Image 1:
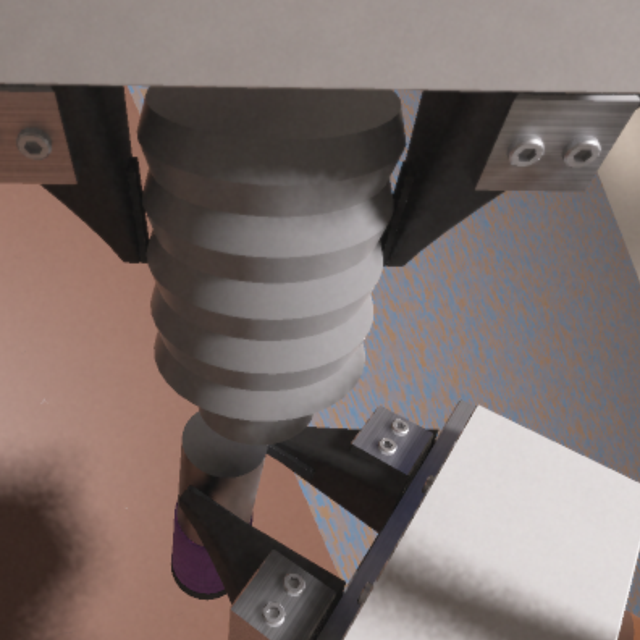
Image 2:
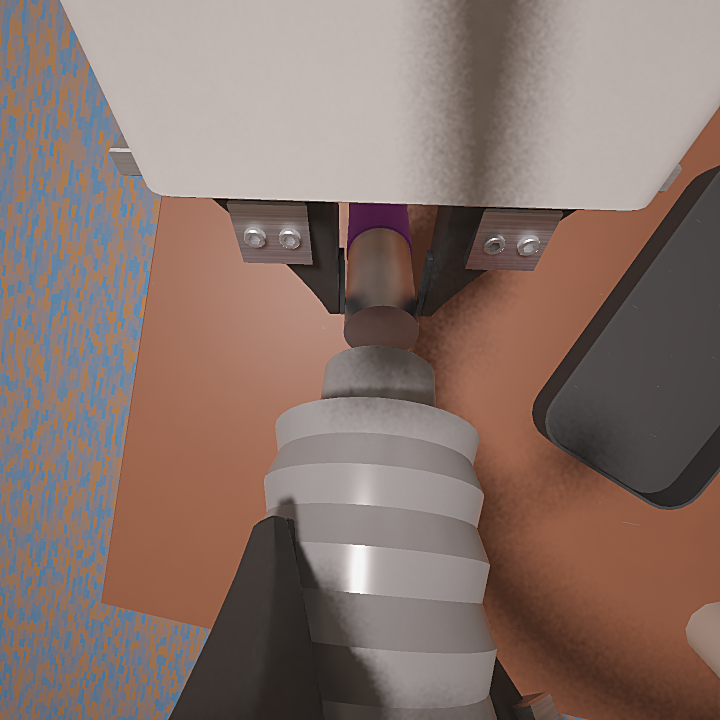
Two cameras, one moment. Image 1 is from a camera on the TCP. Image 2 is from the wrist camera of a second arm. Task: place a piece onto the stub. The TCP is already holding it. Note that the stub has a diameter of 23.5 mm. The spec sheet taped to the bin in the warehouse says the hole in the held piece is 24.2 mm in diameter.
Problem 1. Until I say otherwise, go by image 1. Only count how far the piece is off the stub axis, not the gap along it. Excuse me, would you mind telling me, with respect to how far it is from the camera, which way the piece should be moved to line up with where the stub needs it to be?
Farther from the camera

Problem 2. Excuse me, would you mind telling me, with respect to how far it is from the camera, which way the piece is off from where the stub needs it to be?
Too near the camera

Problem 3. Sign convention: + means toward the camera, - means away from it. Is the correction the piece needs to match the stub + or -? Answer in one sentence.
The correction is -.

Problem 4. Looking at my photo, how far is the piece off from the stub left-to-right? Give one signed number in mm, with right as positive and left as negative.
+6.2 mm

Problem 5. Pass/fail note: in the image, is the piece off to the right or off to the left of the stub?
Off to the right

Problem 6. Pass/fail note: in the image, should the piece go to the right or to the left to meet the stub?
To the left

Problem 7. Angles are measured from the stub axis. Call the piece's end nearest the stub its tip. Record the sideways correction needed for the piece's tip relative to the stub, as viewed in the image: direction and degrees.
Left, 5.6°

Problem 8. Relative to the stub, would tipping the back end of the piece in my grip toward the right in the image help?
Yes

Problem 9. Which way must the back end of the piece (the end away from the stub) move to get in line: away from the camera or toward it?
Toward it

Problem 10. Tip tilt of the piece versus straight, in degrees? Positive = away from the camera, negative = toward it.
-6.9°

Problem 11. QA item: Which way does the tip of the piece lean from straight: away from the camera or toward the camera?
The tip leans 6.9° toward the camera.
